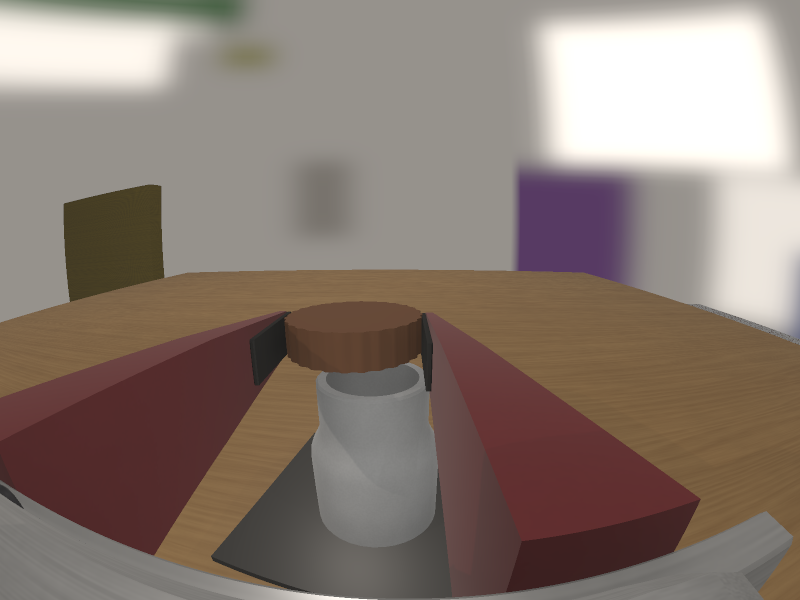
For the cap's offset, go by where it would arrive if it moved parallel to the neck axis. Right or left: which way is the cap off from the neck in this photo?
It's off to the left.
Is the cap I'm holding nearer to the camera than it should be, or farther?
It's farther than it should be.
